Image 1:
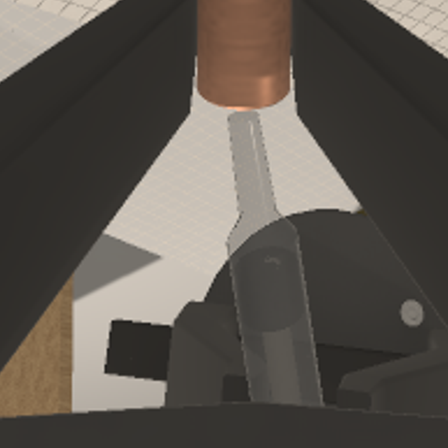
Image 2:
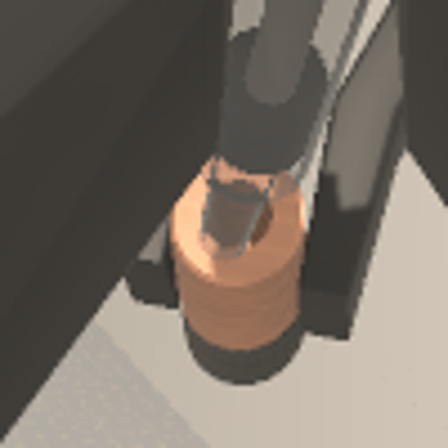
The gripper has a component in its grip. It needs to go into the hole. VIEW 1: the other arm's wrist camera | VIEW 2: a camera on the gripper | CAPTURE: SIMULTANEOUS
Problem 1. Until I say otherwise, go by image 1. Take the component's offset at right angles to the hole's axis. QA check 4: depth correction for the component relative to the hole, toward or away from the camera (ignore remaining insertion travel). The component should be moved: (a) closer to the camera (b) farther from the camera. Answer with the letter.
a

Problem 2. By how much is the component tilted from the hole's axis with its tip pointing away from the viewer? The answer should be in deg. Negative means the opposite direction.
2

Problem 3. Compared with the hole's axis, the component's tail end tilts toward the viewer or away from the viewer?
Toward

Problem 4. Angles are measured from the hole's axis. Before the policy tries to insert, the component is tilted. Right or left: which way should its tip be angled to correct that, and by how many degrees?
Right, 9 degrees

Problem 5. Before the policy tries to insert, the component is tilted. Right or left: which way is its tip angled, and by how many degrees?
Left, 9 degrees
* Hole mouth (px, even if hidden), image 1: [243, 90]
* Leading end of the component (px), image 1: [242, 115]
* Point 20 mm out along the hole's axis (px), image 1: [241, 243]
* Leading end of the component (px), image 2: [223, 236]
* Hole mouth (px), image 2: [237, 214]
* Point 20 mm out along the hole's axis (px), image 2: [228, 102]
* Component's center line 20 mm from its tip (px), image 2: [259, 120]
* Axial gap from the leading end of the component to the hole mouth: 5.3 mm
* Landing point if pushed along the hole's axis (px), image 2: [226, 263]
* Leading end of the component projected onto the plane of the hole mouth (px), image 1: [243, 76]

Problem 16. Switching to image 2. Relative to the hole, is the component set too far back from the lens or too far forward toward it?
Too far forward toward the lens, 3.9 mm.
